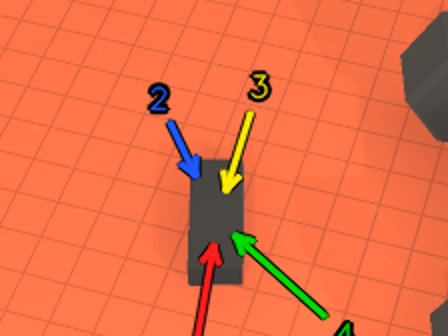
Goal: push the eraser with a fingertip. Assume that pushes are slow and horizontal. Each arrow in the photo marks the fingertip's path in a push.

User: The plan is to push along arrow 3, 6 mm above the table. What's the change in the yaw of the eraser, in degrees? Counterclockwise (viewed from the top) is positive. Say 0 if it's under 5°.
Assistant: 0
